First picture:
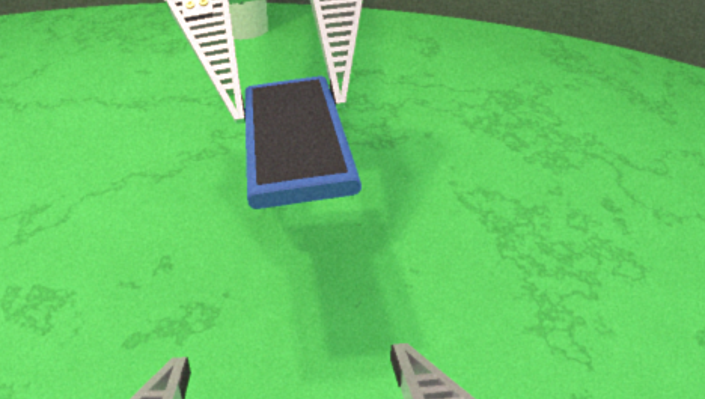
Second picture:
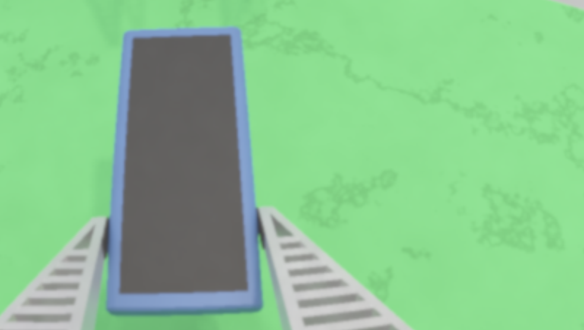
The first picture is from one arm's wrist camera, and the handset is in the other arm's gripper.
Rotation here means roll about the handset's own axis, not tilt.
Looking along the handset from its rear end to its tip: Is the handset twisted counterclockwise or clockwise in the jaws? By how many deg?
0°
